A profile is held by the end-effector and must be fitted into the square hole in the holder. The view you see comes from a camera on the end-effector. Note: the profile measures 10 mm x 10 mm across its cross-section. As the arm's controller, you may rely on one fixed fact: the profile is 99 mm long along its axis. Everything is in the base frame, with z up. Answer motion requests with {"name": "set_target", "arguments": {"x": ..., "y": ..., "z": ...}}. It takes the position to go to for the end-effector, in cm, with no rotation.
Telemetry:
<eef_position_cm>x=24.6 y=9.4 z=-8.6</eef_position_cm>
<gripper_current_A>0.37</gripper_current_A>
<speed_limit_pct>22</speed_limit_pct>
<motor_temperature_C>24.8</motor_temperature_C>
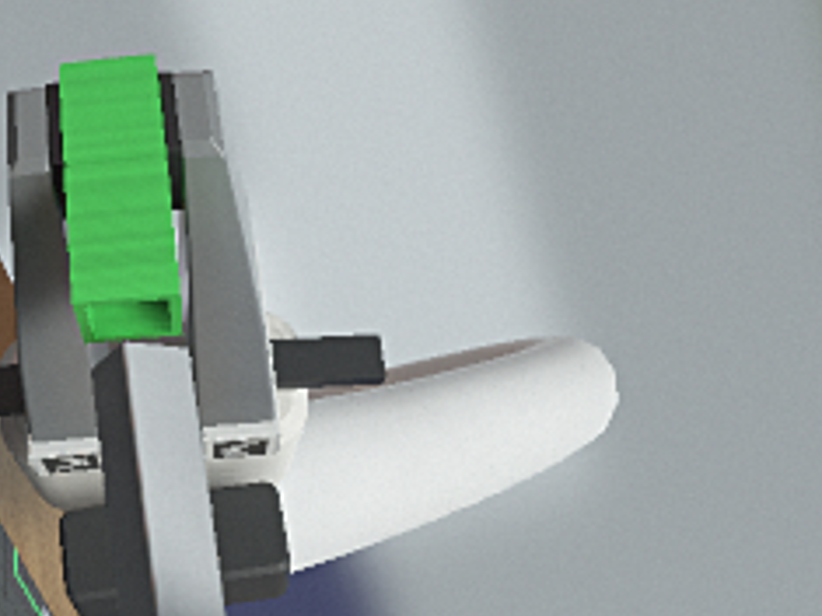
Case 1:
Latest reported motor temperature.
24.8 C
